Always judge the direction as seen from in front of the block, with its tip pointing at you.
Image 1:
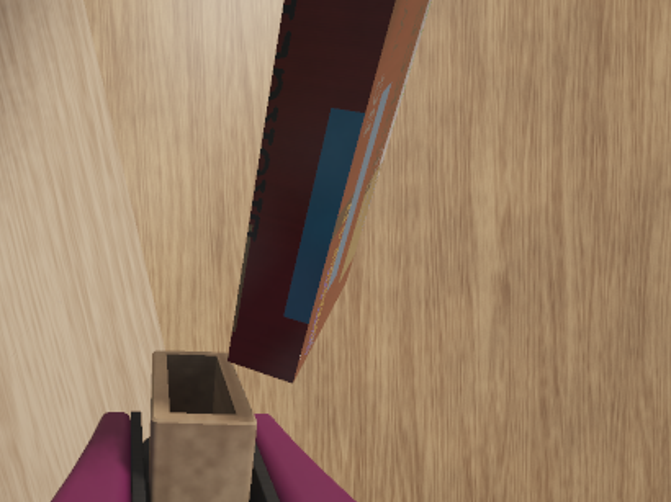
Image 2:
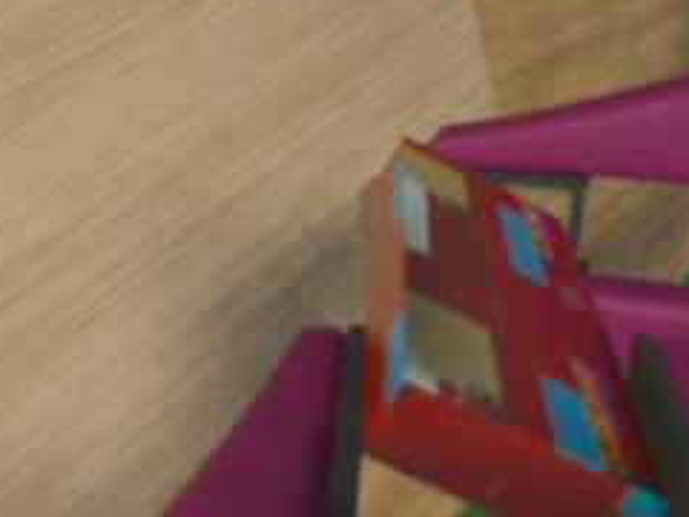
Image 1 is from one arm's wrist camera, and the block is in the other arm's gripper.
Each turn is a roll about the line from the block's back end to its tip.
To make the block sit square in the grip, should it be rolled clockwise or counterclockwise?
Clockwise

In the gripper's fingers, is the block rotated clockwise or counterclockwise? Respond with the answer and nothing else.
Counterclockwise
